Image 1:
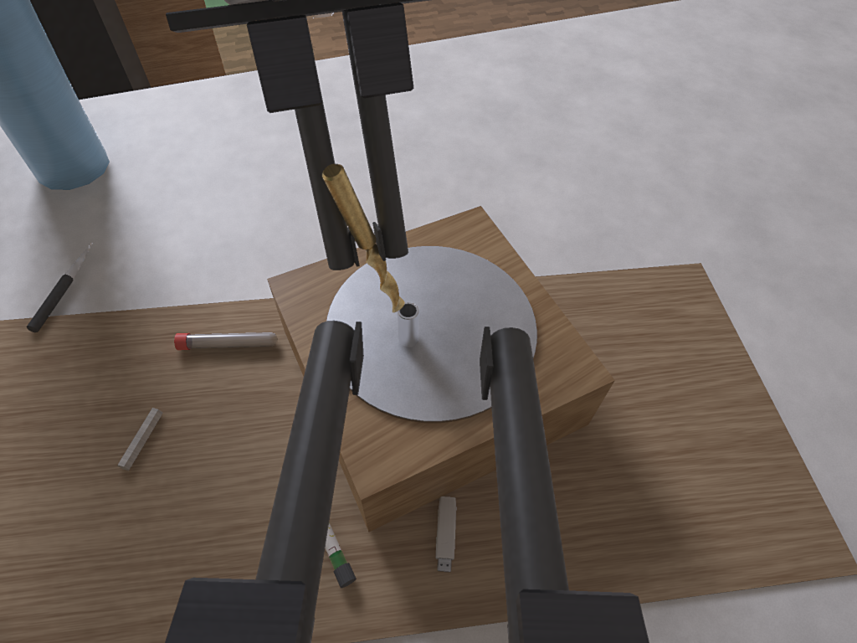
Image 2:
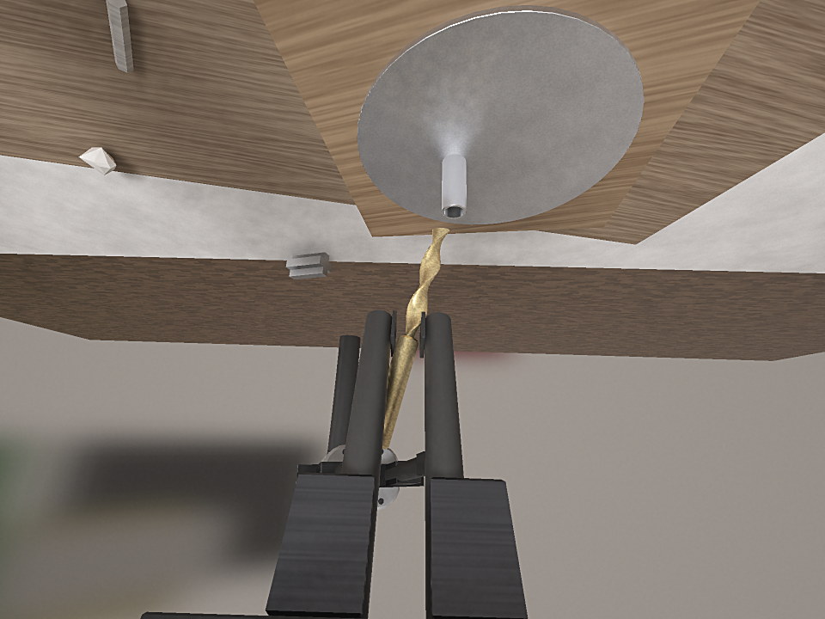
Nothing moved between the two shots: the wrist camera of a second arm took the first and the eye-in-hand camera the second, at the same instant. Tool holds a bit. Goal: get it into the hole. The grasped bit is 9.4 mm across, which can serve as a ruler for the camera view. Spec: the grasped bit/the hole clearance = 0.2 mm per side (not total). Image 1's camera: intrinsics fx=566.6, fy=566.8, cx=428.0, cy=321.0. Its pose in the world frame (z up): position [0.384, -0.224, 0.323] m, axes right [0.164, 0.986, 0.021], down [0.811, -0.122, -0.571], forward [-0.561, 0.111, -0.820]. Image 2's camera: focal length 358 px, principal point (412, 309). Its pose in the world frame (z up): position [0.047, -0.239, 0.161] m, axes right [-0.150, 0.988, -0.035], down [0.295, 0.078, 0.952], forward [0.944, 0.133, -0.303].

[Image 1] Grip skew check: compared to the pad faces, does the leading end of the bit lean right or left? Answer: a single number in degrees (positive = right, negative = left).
14

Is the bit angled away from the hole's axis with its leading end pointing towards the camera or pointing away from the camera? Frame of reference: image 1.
Away

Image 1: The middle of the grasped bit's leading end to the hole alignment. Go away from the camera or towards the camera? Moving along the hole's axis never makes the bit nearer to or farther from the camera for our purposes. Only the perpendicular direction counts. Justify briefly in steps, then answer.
Image 1: leading end at (398, 306), hole at (408, 310)
Image 2: leading end at (440, 230), hole at (454, 212)
Let g be the gap along the axis, d the offset away from image 1's camera, and s the offset to the right in image 1
s ≈ -5.4 mm
In image 1 it looks 2.1 mm out along the axis: 0.59 g + 0.81 d + 0.01 s = 2.1
In image 2 it looks 8.3 mm out along the axis: 0.84 g - 0.5 d + 0.2 s = 8.3
Solving: g = 8.9 mm, d = -3.8 mm
So: Away

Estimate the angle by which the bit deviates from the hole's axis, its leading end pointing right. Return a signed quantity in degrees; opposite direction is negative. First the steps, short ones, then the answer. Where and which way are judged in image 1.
Leading end at (398, 306)
50 mm back along its center line: (371, 251)
If it were straight, that would be at (396, 245)
The difference has a component of 24.6 px left
At about 2.09 px/mm, that's 24.6 / 2.09 = 11.8 mm
Its back end leans asin(11.8 / 50) = 14° that way, so its leading end points right
So: 14

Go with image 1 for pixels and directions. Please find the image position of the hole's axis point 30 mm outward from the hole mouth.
(407, 277)

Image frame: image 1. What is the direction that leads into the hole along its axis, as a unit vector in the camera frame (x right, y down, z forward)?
[-0.02, 0.57, 0.82]

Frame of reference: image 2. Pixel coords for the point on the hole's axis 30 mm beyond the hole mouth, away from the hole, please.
(454, 268)

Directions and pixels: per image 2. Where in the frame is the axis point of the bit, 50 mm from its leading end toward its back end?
(413, 324)

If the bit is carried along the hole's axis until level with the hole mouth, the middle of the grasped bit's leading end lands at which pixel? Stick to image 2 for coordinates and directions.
(441, 214)

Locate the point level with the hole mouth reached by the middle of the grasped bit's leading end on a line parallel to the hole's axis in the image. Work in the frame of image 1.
(398, 316)

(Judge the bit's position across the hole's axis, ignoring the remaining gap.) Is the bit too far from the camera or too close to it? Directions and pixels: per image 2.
Too far from the camera, by 1.6 mm.

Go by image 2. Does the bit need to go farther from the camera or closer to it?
Closer to the camera, by 1.6 mm.
